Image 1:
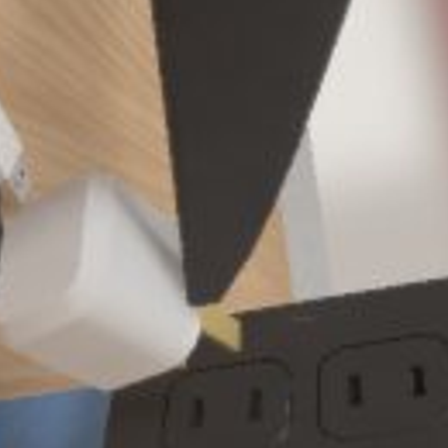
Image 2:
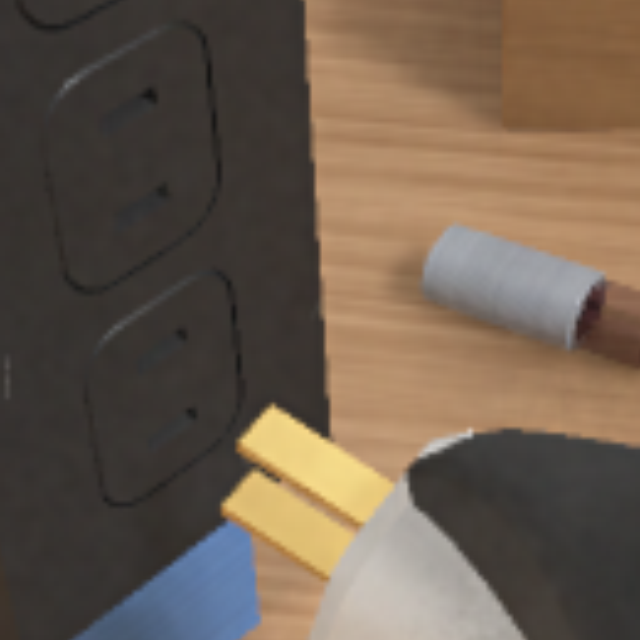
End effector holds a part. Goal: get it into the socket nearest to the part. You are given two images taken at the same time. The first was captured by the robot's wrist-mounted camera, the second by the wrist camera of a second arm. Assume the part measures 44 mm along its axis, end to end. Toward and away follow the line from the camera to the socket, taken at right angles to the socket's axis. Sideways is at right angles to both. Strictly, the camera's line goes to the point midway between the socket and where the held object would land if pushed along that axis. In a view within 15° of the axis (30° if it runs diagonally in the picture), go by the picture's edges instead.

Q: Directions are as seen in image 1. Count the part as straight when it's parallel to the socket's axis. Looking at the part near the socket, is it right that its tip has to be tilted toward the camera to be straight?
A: Yes
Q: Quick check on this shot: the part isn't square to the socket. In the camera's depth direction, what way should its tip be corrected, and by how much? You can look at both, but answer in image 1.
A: Toward the camera, 2°
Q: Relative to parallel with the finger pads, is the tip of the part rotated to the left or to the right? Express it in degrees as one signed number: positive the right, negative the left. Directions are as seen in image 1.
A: 29
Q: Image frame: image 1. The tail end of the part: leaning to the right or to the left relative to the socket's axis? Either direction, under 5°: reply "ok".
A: Left
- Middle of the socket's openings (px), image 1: (225, 409)
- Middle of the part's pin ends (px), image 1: (210, 347)
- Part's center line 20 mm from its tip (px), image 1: (141, 308)
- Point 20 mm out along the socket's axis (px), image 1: (188, 352)
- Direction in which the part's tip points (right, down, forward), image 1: [0.48, 0.34, 0.81]
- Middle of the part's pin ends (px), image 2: (243, 458)
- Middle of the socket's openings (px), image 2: (167, 390)
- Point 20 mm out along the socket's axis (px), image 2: (288, 475)
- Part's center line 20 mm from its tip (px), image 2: (395, 557)
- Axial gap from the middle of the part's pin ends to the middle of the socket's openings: 16.4 mm
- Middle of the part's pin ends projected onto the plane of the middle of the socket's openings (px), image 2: (143, 388)
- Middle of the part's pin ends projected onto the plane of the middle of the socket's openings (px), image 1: (238, 394)
